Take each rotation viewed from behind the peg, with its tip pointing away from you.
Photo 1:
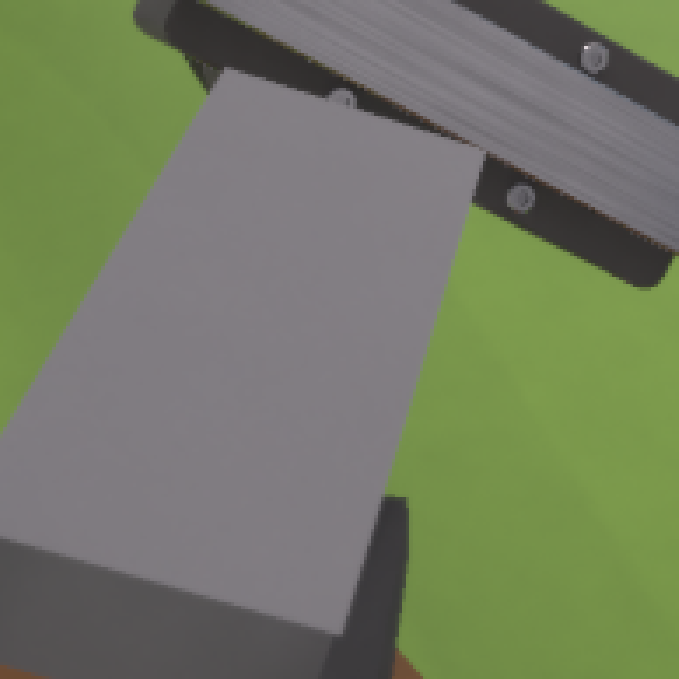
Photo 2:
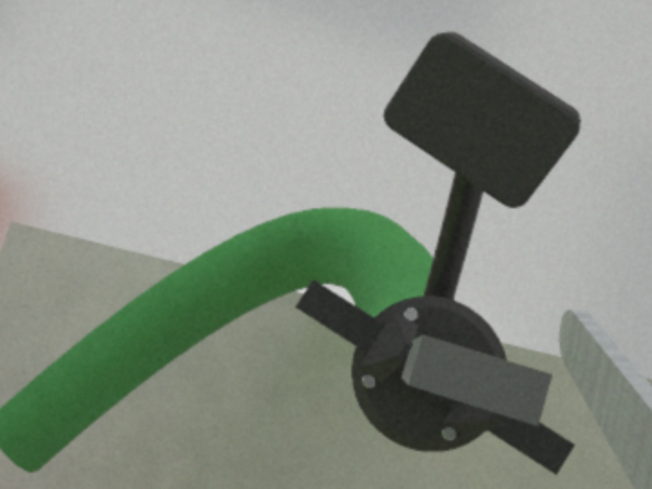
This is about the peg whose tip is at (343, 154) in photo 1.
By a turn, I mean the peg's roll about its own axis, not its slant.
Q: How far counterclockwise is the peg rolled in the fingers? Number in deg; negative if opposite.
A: -16
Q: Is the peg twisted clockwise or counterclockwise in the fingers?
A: Clockwise
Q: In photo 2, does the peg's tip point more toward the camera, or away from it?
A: Toward
